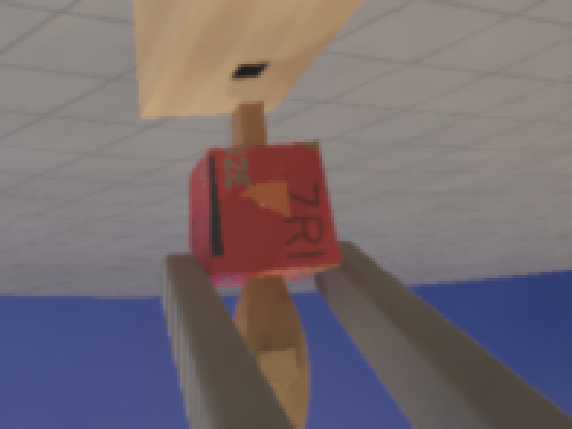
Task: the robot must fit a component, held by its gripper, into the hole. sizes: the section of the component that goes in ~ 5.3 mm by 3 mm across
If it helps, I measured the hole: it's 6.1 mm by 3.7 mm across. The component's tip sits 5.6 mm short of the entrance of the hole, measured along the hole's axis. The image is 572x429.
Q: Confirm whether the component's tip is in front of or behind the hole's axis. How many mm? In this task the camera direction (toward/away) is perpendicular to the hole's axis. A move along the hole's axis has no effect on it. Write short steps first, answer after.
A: Tip at [246, 108], hole at [249, 71]
Gap along the axis ≈ 5.6 mm
Pushed straight in, it lands at [241, 65]
Its miss has a component of 7.2 px toward the viewer
Scale that way ≈ 2.41 px/mm
Offset = 7.2 / 2.41 = 3.0 mm
Final answer: In front, 3.0 mm
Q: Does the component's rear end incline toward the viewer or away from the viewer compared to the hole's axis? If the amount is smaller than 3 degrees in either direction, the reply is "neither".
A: neither
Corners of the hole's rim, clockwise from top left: [240, 64], [269, 62], [258, 78], [230, 79]
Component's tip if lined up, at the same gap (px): [254, 113]
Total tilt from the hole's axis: 1 degree
